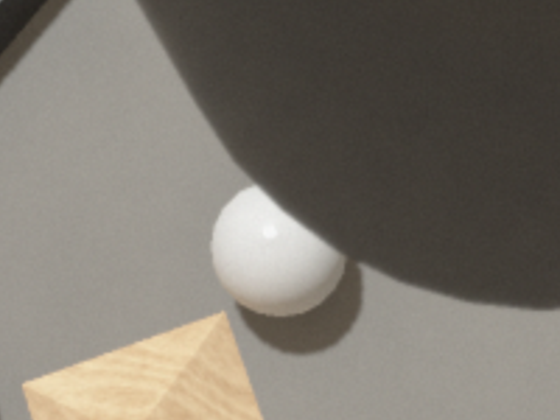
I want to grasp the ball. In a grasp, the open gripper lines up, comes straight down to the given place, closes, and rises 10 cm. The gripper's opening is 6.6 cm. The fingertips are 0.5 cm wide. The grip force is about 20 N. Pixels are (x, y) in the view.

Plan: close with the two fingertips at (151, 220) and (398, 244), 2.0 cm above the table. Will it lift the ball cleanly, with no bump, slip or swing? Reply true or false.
true
